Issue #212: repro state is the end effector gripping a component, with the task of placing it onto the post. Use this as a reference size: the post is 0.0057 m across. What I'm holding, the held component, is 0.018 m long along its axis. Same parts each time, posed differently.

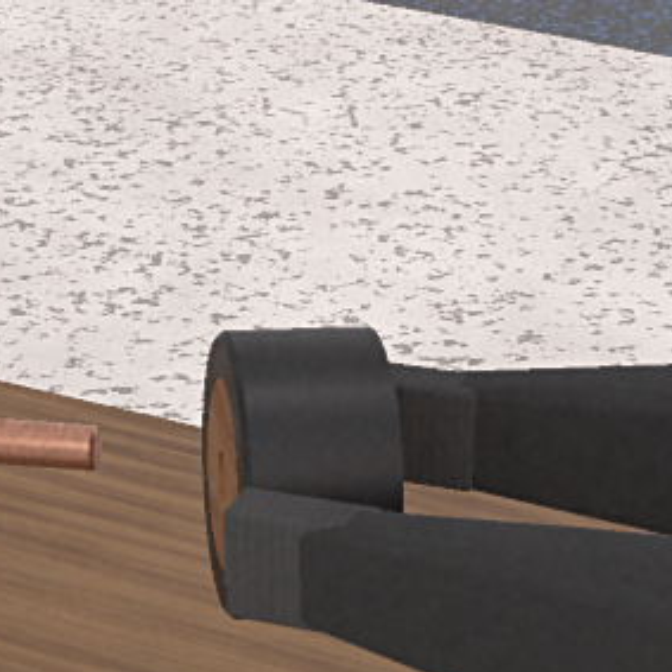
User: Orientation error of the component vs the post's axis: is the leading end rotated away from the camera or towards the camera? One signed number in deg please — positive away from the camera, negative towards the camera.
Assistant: -18
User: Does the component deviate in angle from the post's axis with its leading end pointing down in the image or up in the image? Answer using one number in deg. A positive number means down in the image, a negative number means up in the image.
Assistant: 7
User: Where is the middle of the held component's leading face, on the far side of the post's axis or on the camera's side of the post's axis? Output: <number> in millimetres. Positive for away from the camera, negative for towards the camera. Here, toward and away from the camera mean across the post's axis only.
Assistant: -5
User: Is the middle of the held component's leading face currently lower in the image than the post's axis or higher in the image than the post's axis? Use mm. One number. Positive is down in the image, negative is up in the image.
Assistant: 2
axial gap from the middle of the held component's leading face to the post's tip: 16 mm

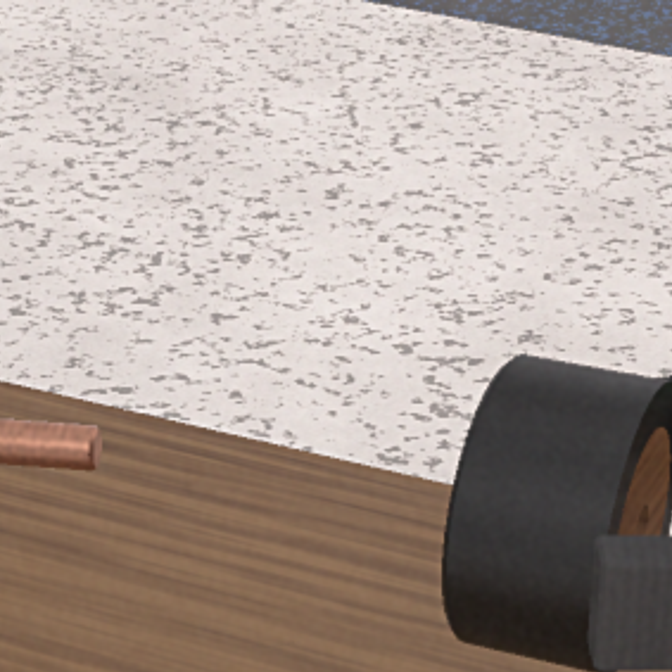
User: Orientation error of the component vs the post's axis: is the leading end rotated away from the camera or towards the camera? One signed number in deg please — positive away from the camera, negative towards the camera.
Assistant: 13
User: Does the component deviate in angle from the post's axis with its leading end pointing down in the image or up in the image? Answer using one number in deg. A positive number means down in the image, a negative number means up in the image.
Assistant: -7
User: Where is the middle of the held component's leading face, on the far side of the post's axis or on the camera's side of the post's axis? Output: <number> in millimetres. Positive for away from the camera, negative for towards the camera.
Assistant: -5
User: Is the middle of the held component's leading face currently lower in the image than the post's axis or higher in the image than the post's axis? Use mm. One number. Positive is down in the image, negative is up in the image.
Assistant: 2
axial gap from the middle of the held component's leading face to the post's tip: 49 mm

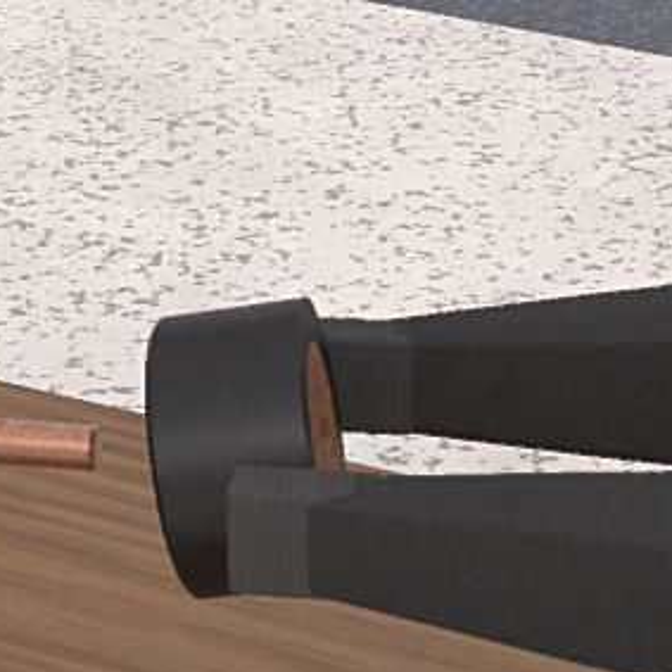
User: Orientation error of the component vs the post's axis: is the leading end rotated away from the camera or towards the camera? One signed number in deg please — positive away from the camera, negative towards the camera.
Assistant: 1
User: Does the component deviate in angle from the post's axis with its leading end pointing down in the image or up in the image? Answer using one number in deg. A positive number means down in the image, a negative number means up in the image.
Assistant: 11
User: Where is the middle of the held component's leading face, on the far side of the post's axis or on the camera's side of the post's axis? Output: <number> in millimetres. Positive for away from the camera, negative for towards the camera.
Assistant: -1
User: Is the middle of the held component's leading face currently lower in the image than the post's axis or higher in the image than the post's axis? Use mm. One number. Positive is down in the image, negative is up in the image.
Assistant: 1
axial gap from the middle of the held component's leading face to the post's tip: 10 mm

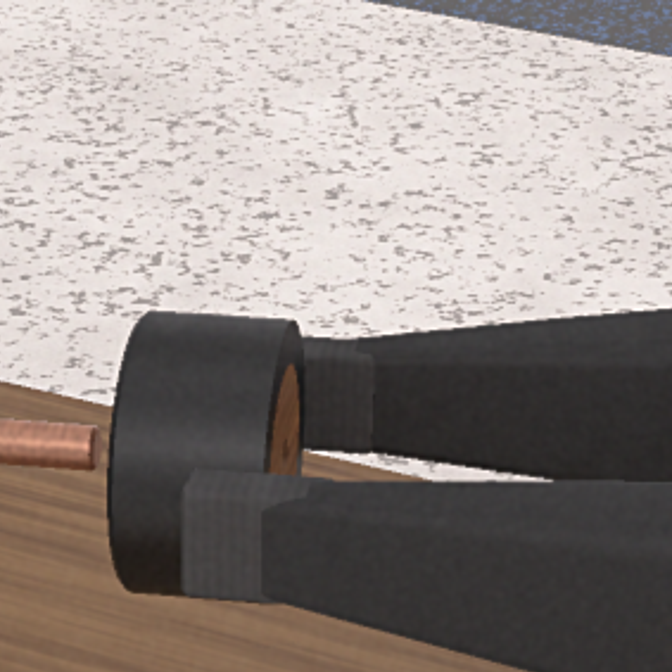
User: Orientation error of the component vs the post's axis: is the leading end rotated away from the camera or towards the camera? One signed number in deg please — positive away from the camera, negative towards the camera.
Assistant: 0
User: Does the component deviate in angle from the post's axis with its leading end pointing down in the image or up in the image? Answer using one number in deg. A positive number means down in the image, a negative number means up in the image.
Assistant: 0
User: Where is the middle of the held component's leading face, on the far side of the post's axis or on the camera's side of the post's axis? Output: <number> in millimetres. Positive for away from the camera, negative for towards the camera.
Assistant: 0
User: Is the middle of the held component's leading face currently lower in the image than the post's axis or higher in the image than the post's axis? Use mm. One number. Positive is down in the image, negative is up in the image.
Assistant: 0
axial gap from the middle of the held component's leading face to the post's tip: 5 mm

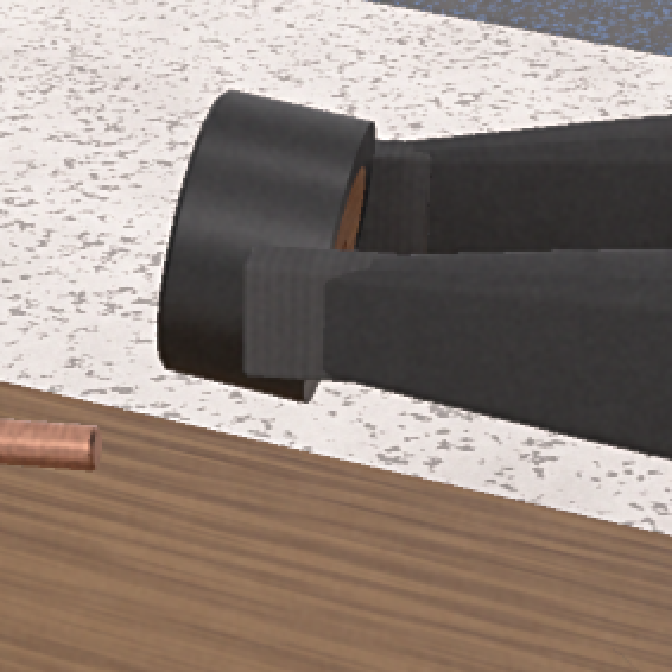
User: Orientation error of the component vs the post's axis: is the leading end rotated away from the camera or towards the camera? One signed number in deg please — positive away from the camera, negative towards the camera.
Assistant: -1
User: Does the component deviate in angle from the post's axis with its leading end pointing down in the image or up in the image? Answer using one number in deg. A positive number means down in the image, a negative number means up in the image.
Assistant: -10
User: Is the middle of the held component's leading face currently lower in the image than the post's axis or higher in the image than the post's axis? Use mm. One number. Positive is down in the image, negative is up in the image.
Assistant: -27
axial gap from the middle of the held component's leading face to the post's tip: 10 mm

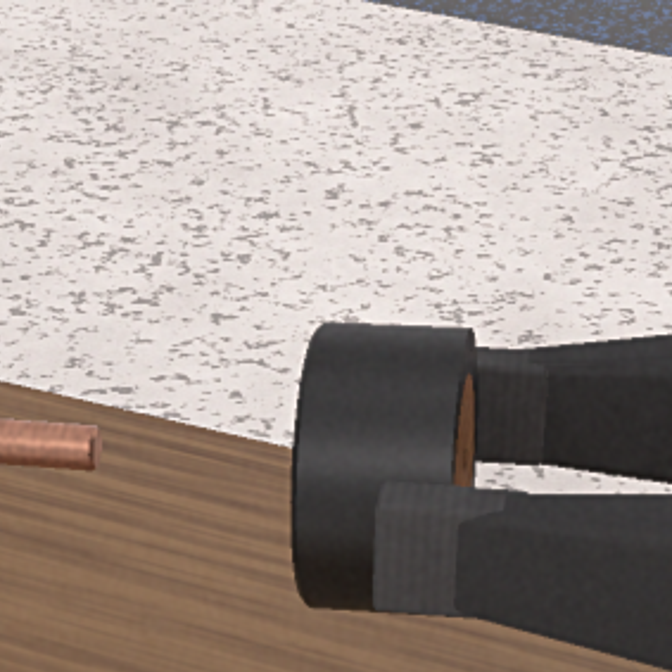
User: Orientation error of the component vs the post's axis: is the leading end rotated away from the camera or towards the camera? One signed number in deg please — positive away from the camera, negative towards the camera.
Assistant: 2
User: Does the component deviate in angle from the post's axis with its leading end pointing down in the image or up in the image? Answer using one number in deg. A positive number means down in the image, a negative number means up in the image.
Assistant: 1
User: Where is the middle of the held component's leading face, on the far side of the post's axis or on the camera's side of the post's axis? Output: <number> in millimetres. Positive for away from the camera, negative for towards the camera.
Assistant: 0
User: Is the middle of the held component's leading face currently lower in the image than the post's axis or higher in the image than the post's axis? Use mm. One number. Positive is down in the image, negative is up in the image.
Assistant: 0
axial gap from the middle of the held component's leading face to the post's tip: 27 mm

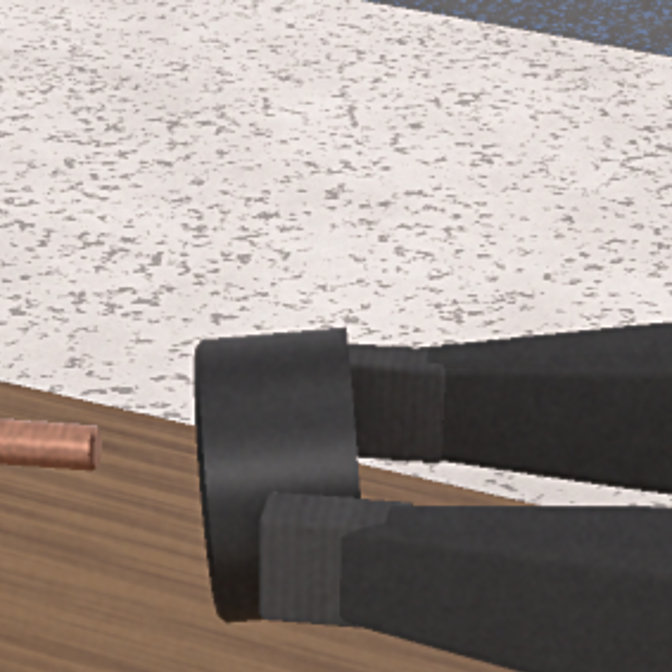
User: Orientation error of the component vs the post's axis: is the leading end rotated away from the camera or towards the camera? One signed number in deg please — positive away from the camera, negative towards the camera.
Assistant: -6
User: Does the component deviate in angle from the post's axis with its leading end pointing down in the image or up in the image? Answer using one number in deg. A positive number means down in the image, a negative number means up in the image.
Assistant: 9
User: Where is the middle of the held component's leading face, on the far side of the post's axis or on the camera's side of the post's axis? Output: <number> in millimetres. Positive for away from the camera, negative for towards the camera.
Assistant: 0
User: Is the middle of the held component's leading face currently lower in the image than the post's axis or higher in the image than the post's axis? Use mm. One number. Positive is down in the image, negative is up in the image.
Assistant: 3
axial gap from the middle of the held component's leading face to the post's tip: 14 mm
